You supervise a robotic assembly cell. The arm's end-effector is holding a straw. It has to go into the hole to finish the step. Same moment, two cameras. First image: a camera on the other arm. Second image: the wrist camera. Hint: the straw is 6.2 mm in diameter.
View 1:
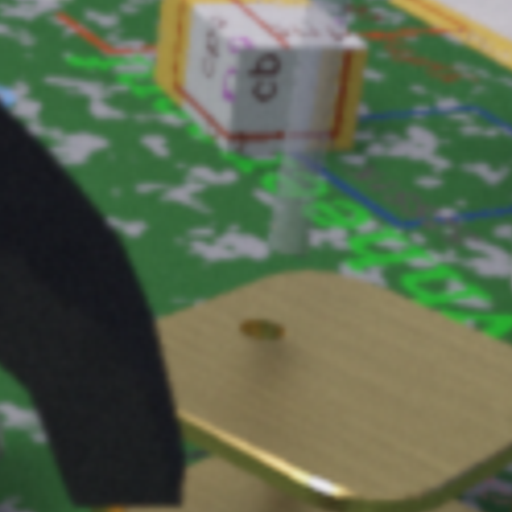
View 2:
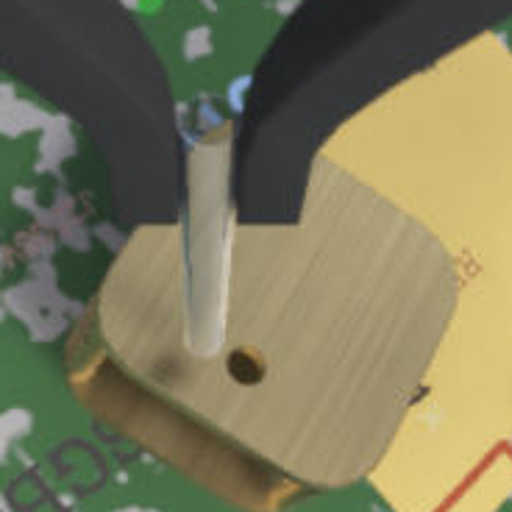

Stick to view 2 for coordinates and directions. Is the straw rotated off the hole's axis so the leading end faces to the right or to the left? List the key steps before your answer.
Leading end at (203, 339)
50 mm back along its center line: (207, 208)
If it were straight, that would be at (329, 212)
The difference has a component of 117.5 px to the left
At about 8.3 px/mm, that's 117.5 / 8.3 = 14.2 mm
Its tail end leans asin(14.2 / 50) = 16° that way, so its leading end points to the right
=> right
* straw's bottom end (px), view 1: (287, 251)
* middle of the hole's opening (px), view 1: (262, 329)
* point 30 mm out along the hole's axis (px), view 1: (289, 138)
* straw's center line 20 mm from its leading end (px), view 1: (309, 118)
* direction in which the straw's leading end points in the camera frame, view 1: [-0.17, 0.96, 0.22]
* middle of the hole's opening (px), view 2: (246, 365)
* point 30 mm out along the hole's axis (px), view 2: (316, 307)
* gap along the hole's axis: 8.7 mm
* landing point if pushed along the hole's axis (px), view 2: (188, 354)
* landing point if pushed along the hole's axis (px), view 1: (280, 303)

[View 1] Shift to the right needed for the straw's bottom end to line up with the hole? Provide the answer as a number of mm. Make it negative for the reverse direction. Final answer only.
-2.0

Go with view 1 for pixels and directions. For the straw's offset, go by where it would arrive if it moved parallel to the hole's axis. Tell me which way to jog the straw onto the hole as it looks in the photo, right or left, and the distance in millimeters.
Left, 2.0 millimeters
